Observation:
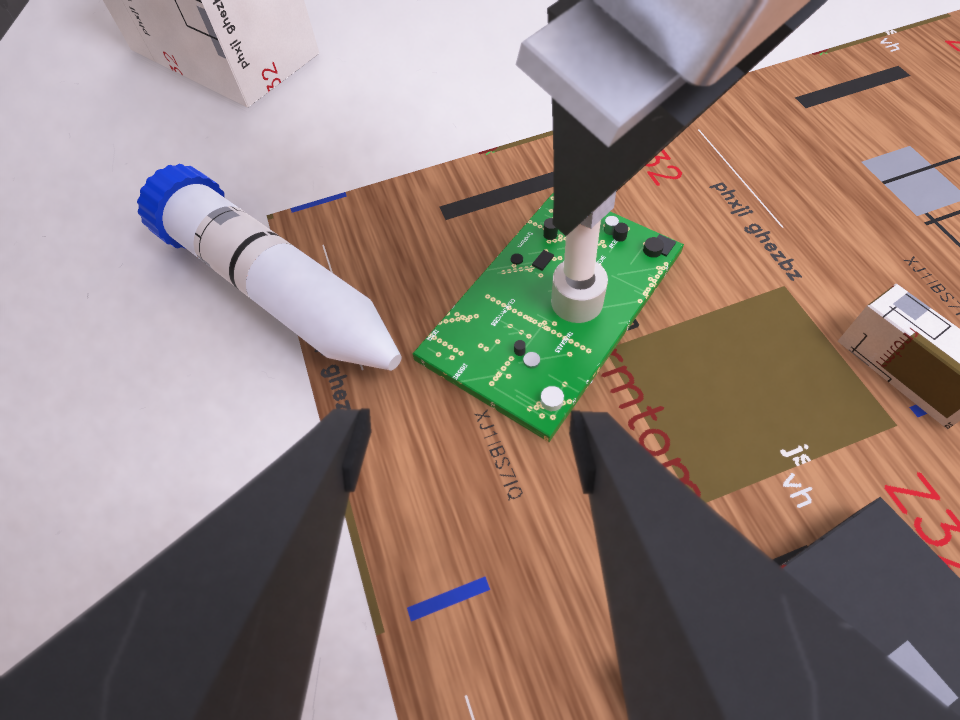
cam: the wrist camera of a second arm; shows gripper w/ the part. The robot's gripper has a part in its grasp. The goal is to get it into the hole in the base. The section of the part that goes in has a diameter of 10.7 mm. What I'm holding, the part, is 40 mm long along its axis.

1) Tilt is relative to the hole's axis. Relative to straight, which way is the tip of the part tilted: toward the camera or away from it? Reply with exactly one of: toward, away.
toward
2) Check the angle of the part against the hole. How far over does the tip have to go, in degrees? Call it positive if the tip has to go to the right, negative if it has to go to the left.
-2°
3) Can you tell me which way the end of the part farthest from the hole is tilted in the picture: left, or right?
Left
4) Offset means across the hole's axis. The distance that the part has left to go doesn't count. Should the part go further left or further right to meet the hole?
right
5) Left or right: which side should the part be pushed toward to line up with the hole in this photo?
right
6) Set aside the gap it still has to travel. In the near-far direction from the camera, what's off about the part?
It's too near the camera.
